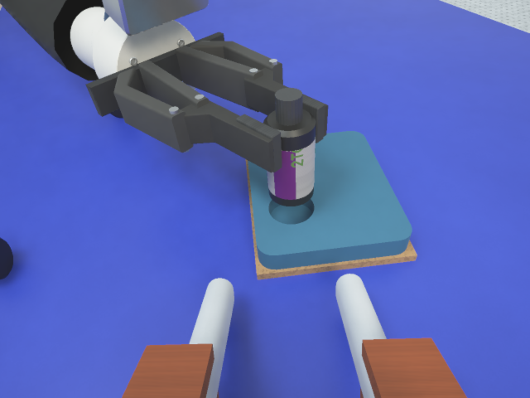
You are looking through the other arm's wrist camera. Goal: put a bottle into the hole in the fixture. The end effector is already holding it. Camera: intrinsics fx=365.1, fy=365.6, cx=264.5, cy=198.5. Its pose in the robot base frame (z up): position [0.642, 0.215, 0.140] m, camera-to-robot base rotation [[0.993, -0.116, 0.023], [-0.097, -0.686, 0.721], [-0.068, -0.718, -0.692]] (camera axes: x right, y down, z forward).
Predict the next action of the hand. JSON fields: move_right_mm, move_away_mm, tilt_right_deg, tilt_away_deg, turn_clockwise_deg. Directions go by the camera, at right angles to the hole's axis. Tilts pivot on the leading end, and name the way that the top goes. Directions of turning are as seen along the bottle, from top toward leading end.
{"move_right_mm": -0.1, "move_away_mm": 0.1, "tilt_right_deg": 0, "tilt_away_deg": 0, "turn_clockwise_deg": 0}

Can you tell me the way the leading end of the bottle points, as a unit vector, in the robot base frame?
[0.00, 0.00, -1.00]

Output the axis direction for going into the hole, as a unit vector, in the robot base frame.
[0.00, 0.00, -1.00]
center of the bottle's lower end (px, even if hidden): [291, 193]
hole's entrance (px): [291, 207]
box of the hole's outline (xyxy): [268, 191, 314, 224]
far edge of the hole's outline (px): [290, 191]
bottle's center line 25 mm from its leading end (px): [290, 156]
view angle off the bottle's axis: 47°
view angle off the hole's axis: 45°
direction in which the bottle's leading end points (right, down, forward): [0.07, 0.72, 0.69]
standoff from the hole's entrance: 10.9 mm
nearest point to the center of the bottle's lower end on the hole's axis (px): [290, 193]
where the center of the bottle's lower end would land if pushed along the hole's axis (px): [291, 207]
